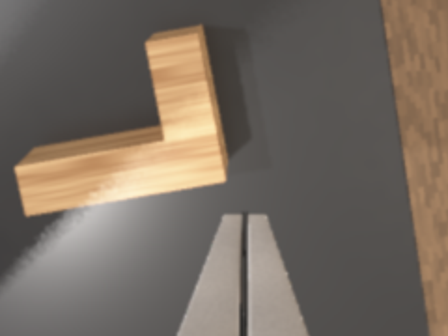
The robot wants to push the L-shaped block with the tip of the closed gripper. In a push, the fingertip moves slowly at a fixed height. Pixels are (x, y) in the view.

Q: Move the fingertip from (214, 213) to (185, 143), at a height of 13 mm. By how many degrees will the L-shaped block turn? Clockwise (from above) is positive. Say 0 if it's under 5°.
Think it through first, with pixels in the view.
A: In the view, it goes mostly up.
The center of mass is at (145, 136).
The push's line passes right of the center of mass.
Pushing up, right of the center of mass, turns it counterclockwise.
Answer: -16
